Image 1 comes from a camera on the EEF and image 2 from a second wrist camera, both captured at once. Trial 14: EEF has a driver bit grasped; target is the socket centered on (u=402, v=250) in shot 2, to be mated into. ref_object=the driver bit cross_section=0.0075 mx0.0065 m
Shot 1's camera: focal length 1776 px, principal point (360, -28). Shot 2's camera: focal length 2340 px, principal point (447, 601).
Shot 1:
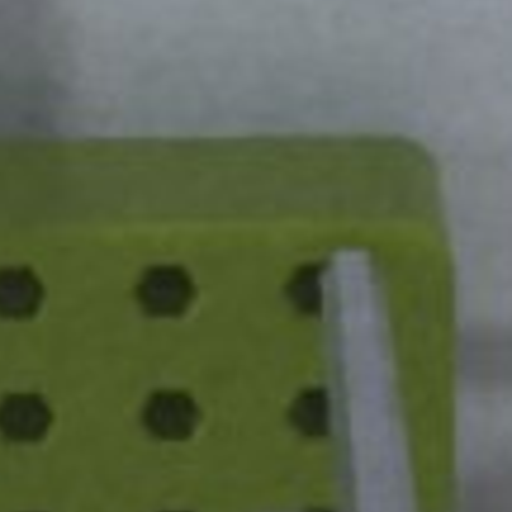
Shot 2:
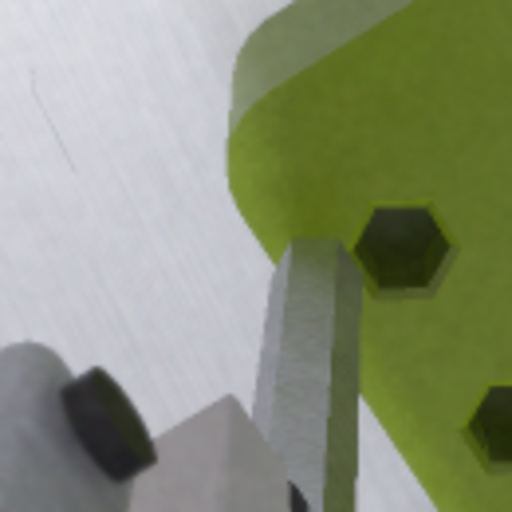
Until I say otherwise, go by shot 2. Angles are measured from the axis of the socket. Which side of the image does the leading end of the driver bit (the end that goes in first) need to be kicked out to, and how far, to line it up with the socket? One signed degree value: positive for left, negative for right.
2°
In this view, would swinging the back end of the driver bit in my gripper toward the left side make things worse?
Yes
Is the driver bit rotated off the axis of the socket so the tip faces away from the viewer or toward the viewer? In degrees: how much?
1 deg away
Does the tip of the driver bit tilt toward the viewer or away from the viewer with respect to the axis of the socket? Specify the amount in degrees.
1 deg away
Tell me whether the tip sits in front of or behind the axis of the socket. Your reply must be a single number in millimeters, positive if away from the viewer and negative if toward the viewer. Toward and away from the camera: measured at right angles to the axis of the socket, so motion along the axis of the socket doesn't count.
-1.1
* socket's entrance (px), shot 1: (317, 292)
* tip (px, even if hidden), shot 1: (350, 275)
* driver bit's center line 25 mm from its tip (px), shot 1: (361, 372)
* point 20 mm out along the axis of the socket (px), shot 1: (316, 371)
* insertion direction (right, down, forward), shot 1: [-0.02, -0.28, 0.96]
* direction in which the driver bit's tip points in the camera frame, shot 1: [-0.05, -0.26, 0.96]
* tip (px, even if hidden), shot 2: (316, 275)
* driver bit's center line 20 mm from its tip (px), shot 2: (310, 355)
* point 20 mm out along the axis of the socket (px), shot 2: (414, 329)
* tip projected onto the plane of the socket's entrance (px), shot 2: (315, 247)
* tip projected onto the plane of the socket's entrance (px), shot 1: (350, 248)
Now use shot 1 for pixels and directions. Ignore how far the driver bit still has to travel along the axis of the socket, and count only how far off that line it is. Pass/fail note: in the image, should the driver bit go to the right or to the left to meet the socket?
To the left
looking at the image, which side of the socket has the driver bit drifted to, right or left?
right
